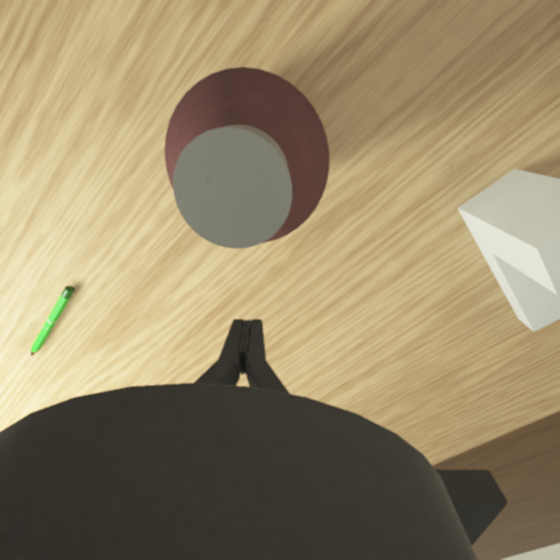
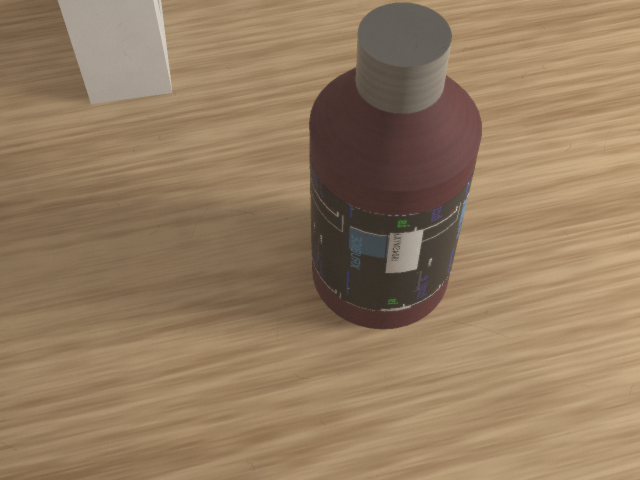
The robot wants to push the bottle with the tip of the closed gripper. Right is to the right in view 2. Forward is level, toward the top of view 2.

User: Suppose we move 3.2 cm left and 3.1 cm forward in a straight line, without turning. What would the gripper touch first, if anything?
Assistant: Nothing
